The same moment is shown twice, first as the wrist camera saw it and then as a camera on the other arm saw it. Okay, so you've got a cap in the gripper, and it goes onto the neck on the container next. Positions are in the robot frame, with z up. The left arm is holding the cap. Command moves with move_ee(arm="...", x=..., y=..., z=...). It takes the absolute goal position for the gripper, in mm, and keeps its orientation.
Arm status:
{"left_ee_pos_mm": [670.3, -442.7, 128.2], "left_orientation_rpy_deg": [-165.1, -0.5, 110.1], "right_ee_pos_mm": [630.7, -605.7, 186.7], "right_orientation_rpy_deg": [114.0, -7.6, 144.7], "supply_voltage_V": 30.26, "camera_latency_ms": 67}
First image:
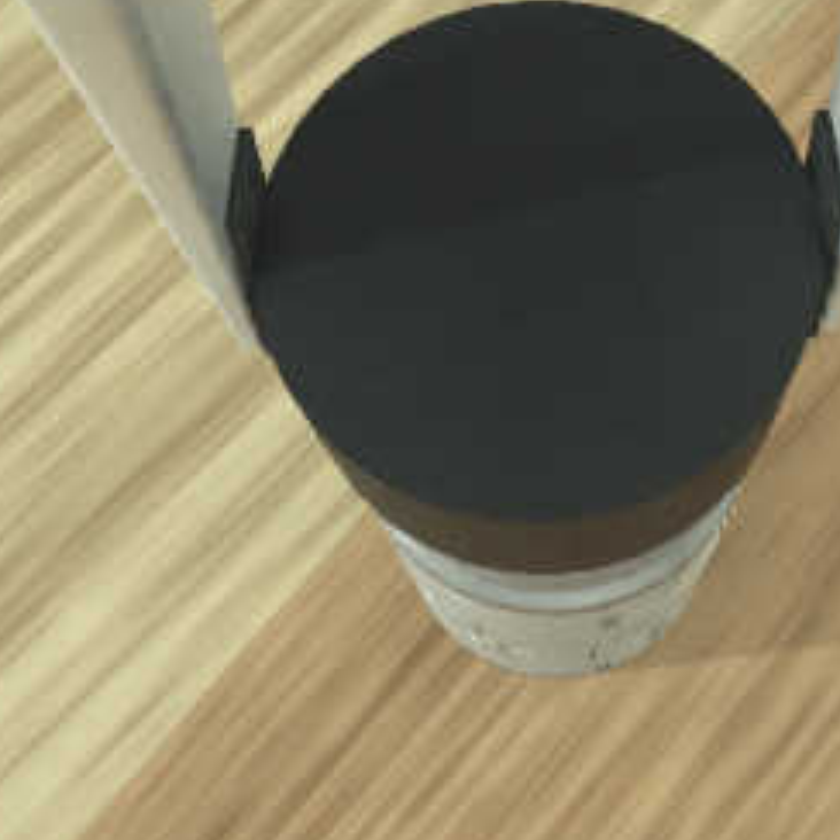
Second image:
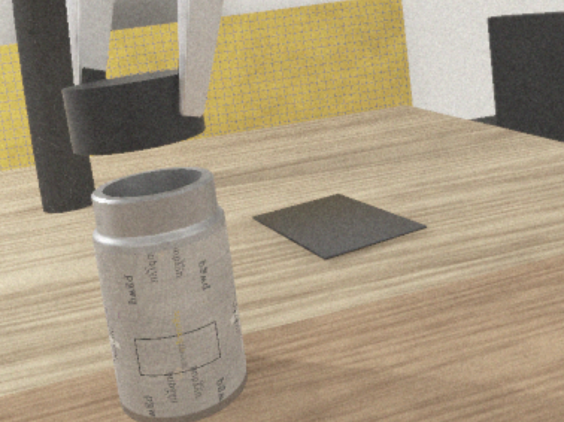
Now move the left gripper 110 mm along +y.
move_ee(arm="left", x=670.3, y=-332.7, z=128.2)
